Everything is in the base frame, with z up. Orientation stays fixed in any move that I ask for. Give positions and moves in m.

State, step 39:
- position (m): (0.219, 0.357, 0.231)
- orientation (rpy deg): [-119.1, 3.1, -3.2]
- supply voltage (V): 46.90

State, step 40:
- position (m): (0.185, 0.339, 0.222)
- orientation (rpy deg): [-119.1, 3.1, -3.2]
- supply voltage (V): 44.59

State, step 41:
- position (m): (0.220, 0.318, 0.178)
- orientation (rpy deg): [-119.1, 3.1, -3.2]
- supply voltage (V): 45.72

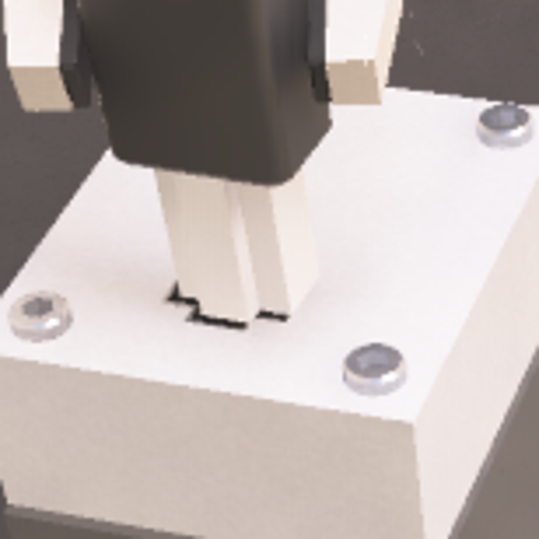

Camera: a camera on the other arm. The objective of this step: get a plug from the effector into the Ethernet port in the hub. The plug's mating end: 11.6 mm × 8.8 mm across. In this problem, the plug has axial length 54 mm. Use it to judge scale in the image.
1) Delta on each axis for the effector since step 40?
(0.035, -0.021, -0.044)
